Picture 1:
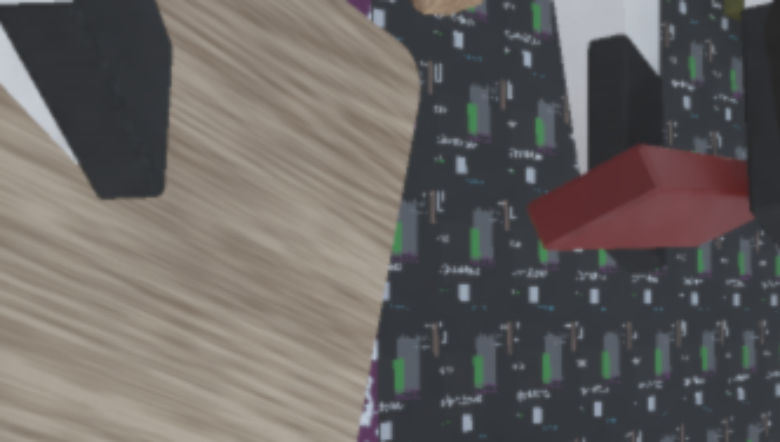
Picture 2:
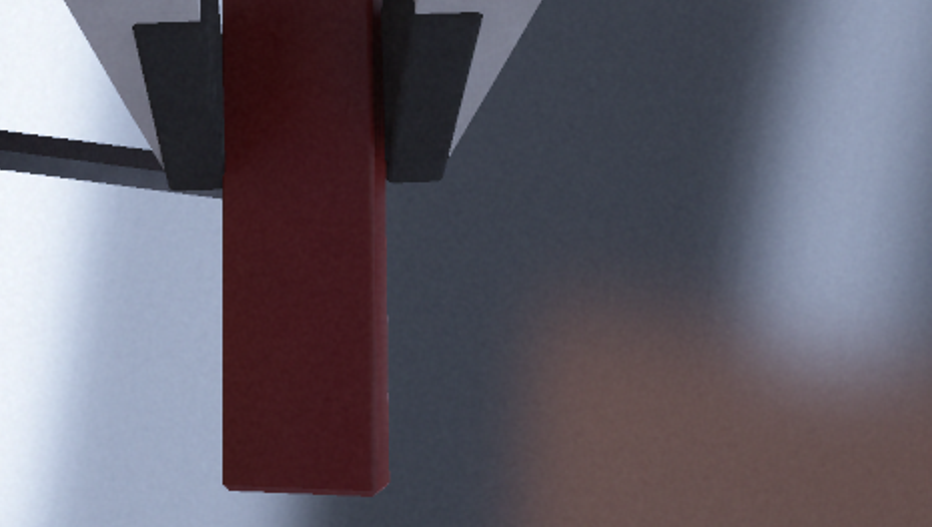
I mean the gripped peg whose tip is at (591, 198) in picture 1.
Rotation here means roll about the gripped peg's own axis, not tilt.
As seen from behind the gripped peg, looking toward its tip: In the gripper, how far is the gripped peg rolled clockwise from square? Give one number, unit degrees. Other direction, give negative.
18
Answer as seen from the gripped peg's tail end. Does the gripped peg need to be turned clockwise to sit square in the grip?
No
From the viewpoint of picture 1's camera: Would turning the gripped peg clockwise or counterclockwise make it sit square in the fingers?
Clockwise
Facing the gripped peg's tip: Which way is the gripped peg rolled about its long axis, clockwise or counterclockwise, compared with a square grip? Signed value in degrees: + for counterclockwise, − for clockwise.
18
